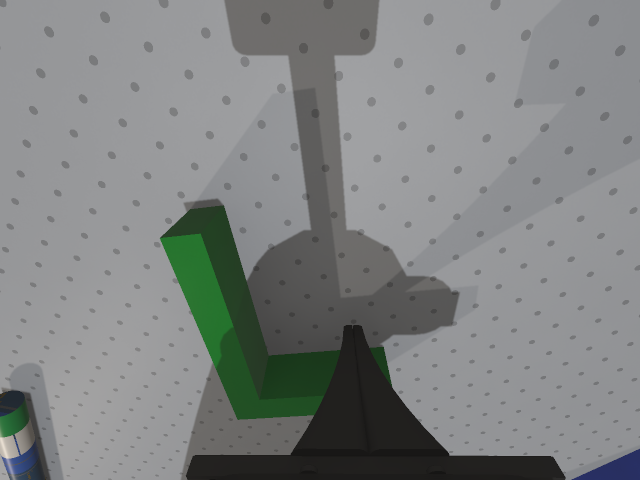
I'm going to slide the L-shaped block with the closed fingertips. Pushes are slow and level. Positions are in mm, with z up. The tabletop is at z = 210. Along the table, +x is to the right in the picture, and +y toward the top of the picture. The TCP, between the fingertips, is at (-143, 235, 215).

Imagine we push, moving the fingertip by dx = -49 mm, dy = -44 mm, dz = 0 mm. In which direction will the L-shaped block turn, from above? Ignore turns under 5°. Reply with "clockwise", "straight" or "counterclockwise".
clockwise

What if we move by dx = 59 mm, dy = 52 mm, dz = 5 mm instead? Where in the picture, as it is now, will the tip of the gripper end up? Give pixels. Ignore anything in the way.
(517, 237)
